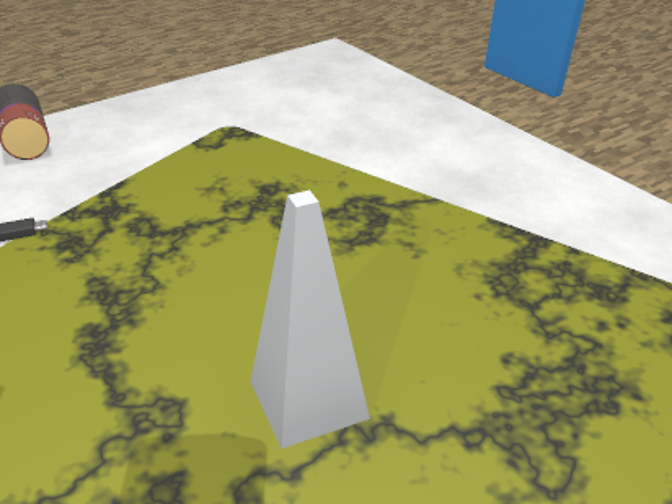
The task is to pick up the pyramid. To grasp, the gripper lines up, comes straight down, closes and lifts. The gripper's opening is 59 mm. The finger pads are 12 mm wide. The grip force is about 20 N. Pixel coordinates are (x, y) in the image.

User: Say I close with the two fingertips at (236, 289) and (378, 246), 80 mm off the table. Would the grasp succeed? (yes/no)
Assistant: yes
